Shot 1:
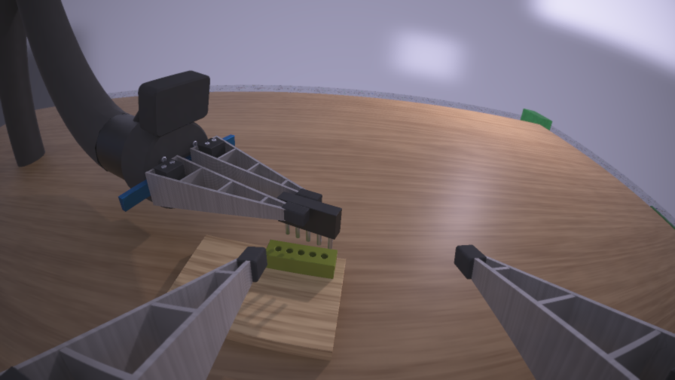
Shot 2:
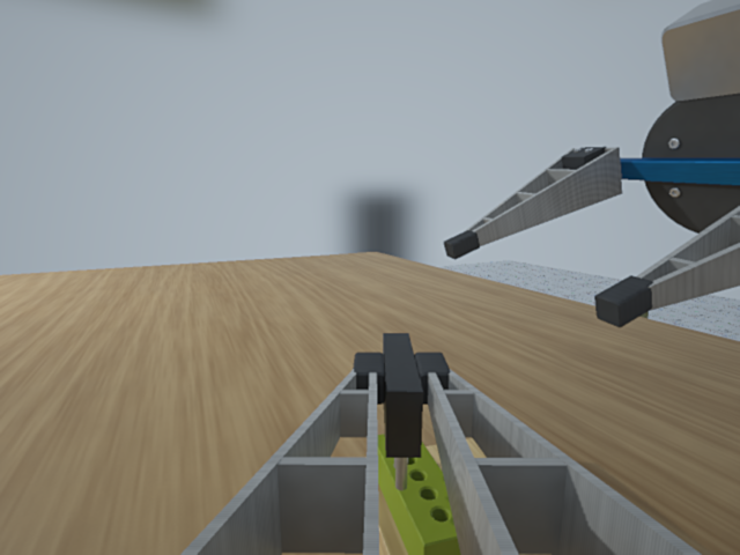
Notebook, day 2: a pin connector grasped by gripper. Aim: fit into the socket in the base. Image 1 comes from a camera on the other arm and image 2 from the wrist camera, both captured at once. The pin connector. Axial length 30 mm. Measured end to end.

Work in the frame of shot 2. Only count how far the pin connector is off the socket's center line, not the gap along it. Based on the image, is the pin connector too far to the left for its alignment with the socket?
Yes
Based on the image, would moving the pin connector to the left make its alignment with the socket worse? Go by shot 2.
Yes
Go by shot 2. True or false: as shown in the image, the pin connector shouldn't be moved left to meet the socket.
True
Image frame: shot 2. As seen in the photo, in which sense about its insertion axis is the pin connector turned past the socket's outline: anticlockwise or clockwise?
clockwise
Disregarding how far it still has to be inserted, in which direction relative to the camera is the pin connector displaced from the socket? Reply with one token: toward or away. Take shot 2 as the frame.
away
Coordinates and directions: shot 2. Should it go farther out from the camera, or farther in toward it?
Farther in toward the camera, 1.8 mm.
